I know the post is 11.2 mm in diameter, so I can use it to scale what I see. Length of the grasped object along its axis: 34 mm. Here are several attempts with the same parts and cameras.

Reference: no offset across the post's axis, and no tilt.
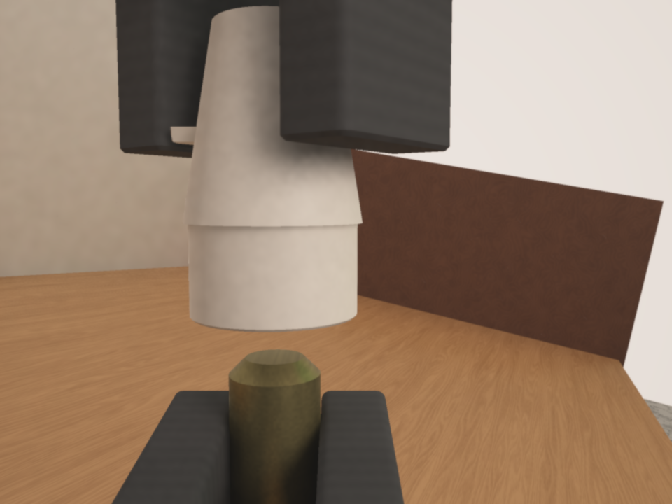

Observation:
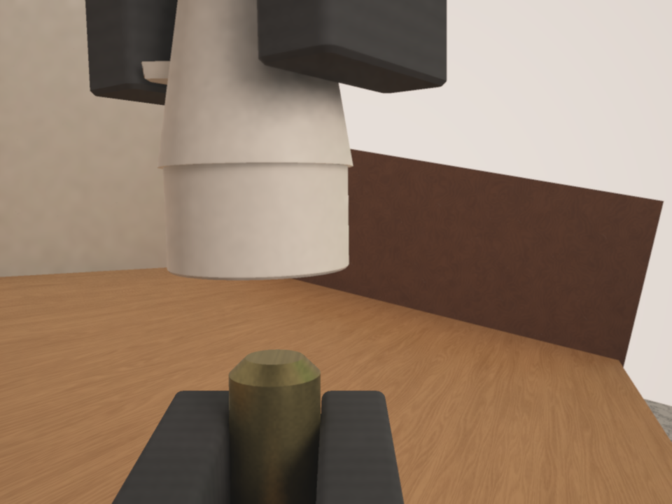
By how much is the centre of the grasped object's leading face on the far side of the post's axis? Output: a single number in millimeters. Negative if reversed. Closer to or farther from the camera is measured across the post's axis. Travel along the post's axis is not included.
-5
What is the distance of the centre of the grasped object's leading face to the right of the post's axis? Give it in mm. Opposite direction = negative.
-2
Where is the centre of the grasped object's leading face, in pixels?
[259, 267]
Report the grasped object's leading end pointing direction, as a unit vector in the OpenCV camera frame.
[0.01, 1.00, 0.10]

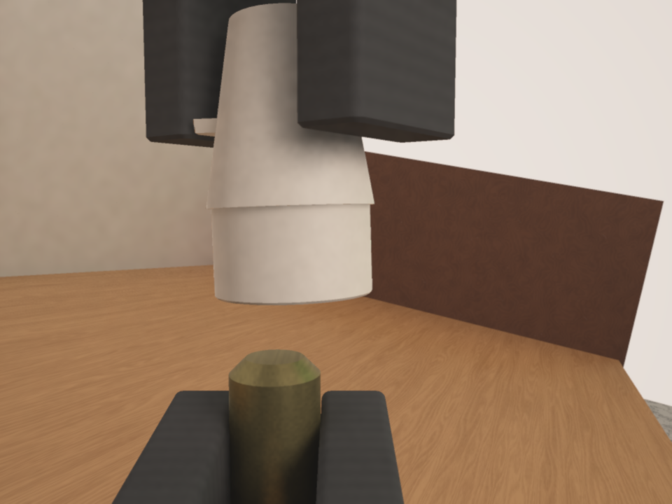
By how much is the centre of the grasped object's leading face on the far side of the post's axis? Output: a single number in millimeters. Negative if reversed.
4
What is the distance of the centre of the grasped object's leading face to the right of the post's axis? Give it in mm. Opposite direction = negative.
2
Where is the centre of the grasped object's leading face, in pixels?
[294, 293]
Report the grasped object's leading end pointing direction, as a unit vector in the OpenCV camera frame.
[0.03, 1.00, 0.06]
